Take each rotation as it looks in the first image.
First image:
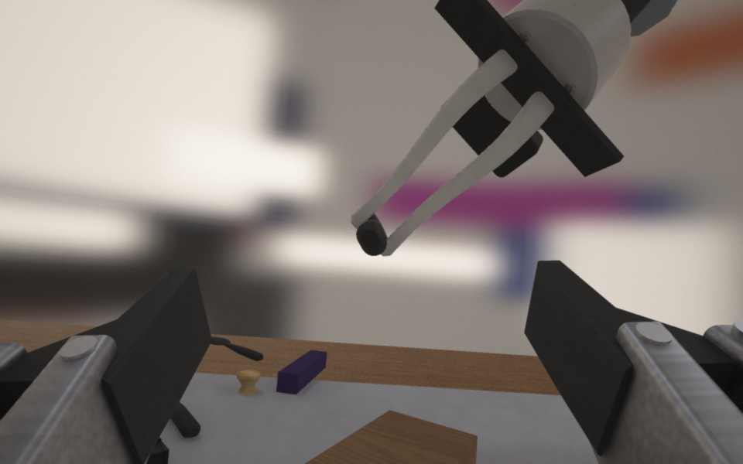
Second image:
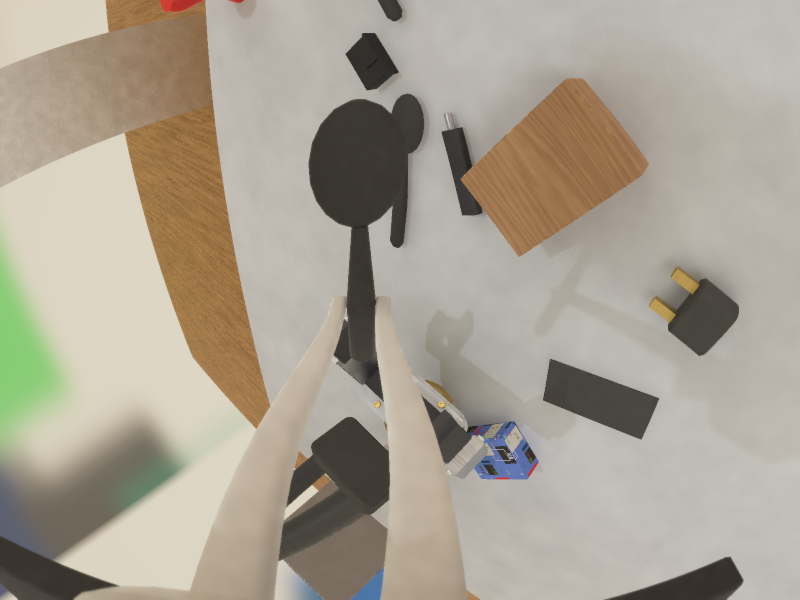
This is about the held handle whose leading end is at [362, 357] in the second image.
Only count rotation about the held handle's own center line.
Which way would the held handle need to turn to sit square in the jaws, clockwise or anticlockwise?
anticlockwise
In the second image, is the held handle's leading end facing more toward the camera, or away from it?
away
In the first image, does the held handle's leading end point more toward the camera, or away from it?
toward
